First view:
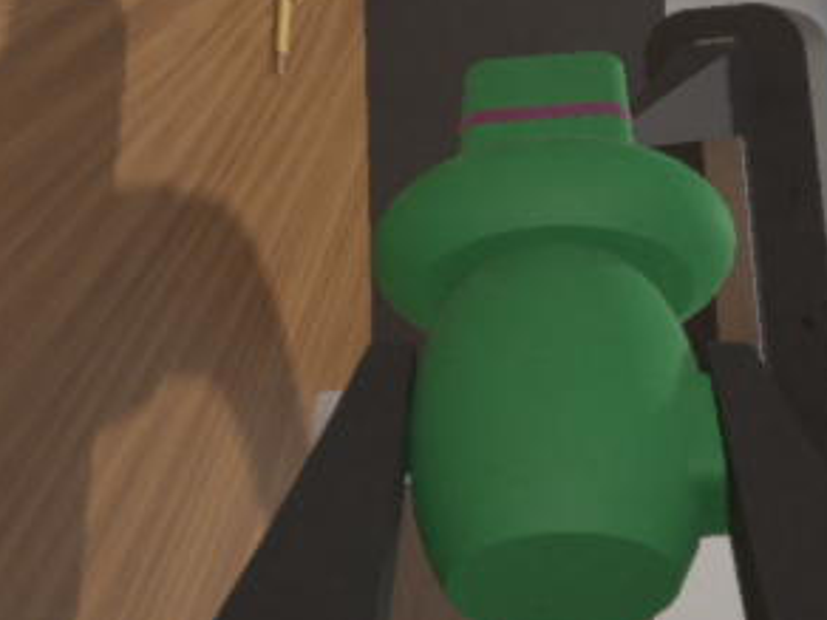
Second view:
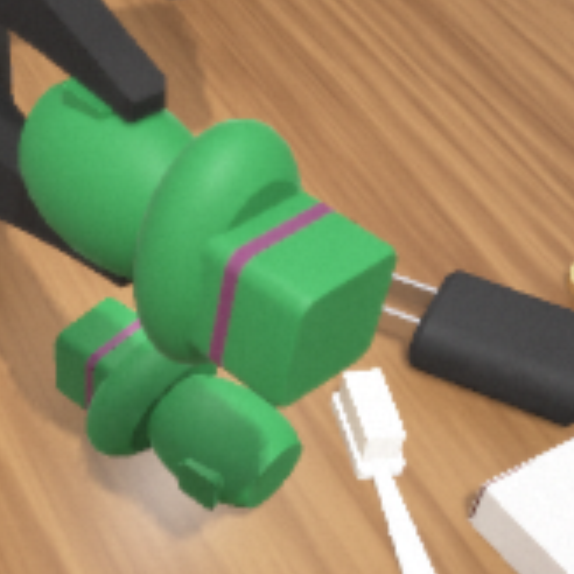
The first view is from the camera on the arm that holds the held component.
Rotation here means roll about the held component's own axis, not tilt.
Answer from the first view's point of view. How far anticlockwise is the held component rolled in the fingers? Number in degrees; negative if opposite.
5
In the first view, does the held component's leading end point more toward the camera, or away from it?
Away
